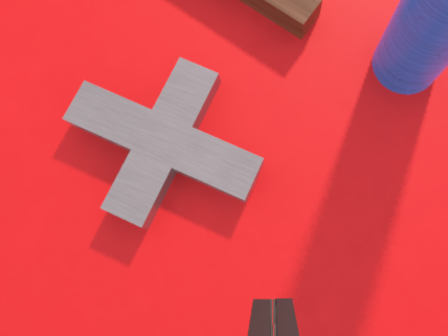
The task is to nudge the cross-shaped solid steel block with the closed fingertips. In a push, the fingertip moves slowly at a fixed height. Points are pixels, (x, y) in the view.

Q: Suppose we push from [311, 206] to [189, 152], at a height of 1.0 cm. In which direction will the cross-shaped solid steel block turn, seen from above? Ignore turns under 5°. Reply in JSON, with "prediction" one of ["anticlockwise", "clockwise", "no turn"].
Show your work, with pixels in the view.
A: In the view, it goes mostly left.
The center of mass is at [164, 141].
The push's line passes through the center of mass.
Pushing left, through the center of mass, slides it with almost no turn.
Answer: {"prediction": "no turn"}
